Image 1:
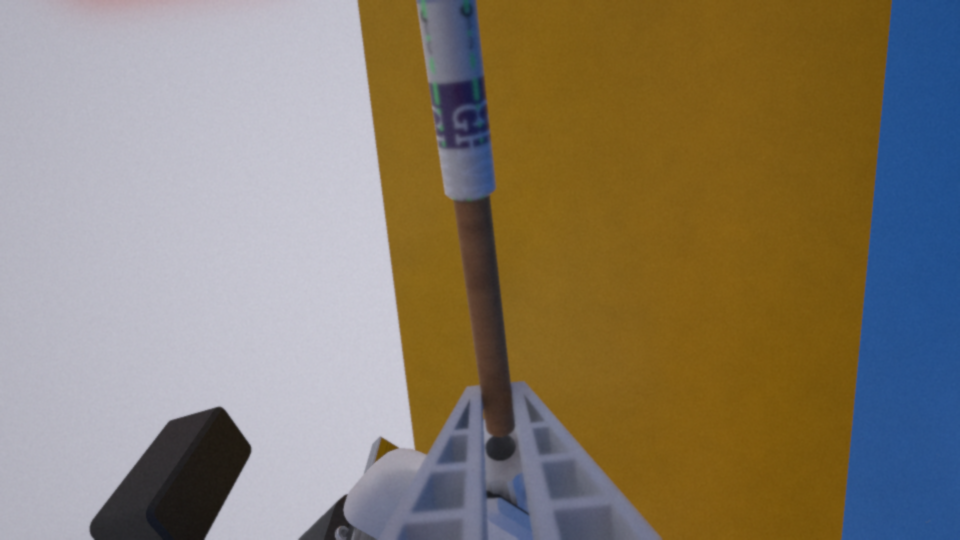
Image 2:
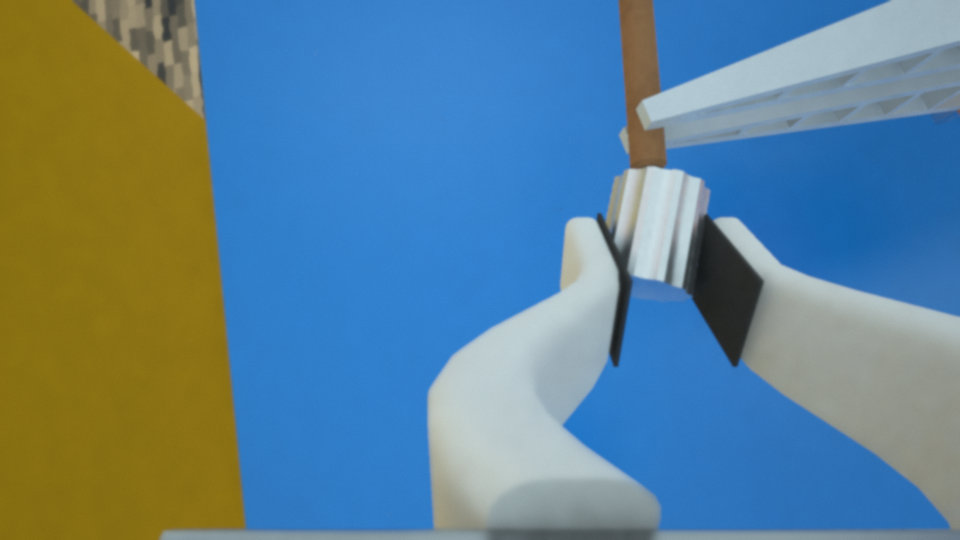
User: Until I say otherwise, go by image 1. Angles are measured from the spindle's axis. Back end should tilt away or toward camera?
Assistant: toward

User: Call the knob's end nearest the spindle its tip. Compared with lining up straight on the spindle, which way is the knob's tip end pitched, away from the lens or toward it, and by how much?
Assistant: Toward the lens, 14°

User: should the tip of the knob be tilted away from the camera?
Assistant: yes

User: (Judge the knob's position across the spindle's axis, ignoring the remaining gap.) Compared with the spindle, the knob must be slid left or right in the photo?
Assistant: Right

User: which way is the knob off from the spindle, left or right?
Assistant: left

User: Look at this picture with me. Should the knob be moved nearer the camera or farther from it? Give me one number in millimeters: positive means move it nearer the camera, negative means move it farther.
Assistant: -1.8 mm

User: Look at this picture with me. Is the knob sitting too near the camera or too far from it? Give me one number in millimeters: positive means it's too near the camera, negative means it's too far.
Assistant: +1.8 mm

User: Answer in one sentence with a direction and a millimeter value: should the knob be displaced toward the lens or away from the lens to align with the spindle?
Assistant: It should be displaced 1.8 mm away from the lens.

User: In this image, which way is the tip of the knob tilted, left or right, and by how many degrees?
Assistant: Left, 3 degrees

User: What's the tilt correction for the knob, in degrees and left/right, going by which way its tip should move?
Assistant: 3° right

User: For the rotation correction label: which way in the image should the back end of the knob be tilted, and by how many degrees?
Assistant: Left, 3°
